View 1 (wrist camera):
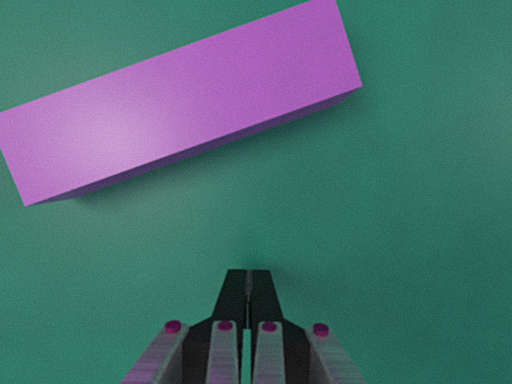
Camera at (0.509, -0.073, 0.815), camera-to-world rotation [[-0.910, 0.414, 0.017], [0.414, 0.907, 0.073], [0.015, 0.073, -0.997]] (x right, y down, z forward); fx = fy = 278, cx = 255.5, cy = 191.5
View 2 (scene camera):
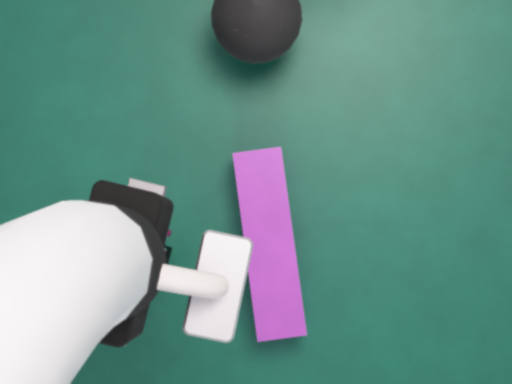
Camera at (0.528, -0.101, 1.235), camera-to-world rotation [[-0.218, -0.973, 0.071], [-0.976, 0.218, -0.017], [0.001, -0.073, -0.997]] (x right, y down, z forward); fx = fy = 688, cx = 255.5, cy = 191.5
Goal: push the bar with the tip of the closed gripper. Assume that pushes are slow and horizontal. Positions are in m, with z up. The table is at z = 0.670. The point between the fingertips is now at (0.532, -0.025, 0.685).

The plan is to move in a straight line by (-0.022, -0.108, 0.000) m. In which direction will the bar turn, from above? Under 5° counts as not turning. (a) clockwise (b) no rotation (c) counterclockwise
c
